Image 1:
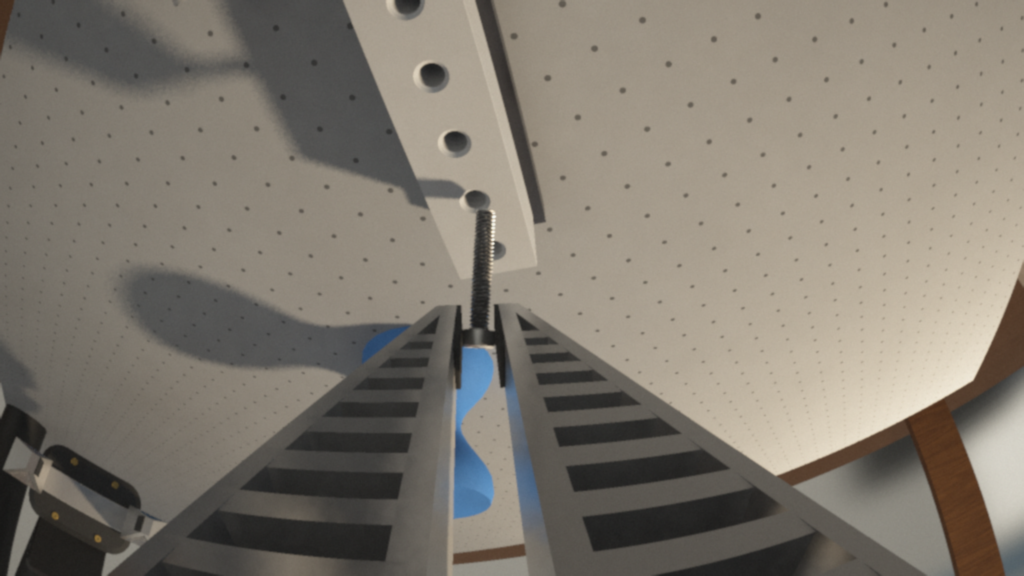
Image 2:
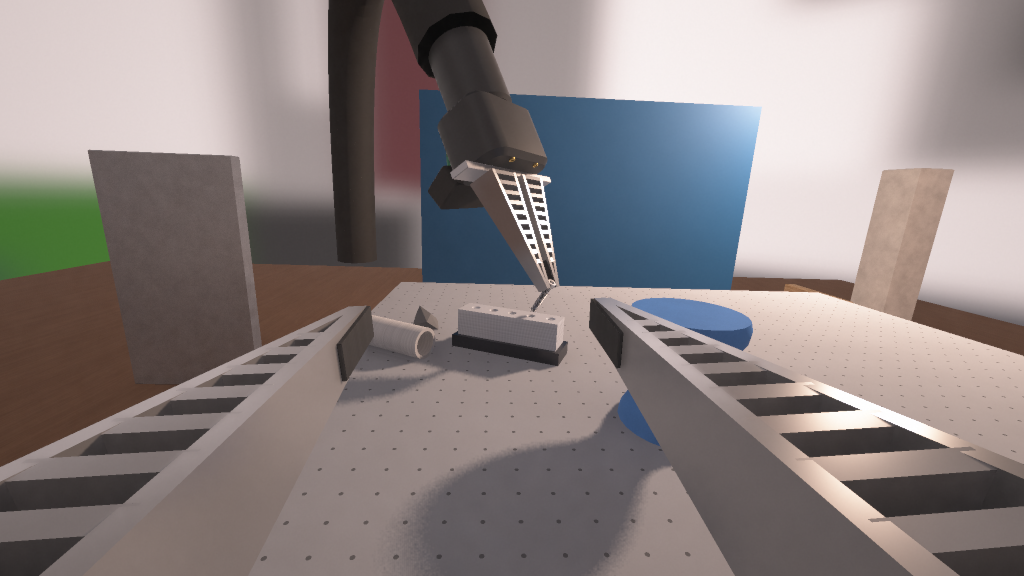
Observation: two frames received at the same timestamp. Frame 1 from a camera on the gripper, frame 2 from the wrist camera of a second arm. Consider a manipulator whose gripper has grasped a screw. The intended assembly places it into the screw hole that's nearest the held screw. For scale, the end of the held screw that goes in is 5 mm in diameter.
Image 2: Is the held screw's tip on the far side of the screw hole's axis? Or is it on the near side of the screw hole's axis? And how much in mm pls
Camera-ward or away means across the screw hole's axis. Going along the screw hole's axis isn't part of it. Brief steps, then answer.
Image 2: tip at [532, 310], screw hole at [531, 315]
Image 1: tip at [485, 211], screw hole at [474, 201]
Let g be the gap along the axis, d the offset away from image 2's camera, and s the offset to the right in image 2
s ≈ 1.2 mm
In image 2 it looks 5.1 mm out along the axis: 0.95 g + 0.3 d = 5.1
In image 1 it looks 2.8 mm across the axis (right is positive): 0.8 d + 0.59 s = 2.8
Solving: g = 4.5 mm, d = 2.6 mm
=> far side, 2.6 mm
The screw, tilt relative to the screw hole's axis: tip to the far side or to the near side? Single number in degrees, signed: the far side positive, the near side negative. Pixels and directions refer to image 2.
22
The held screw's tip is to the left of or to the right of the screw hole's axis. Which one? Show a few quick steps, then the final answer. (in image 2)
Tip at [532, 310], screw hole at [531, 315]
Gap along the axis ≈ 4.5 mm
Pushed straight in, it lands at [532, 315]
Its miss has a component of 1.4 px right
Scale that way ≈ 1.15 px/mm
Offset = 1.4 / 1.15 = 1.2 mm
=> right
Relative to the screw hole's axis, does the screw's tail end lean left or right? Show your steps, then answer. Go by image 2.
Tip at [532, 310]
30 mm back along its center line: [549, 285]
If it were straight, that would be at [534, 276]
The difference has a component of 15.5 px right
At about 1.2 px/mm, that's 15.5 / 1.2 = 12.9 mm
Its tail end leans asin(12.9 / 30) = 25° that way, so its tip points left
=> right
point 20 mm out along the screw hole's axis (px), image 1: [471, 255]
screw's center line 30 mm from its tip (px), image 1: [478, 333]
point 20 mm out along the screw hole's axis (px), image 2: [532, 293]
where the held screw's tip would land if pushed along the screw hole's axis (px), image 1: [486, 200]
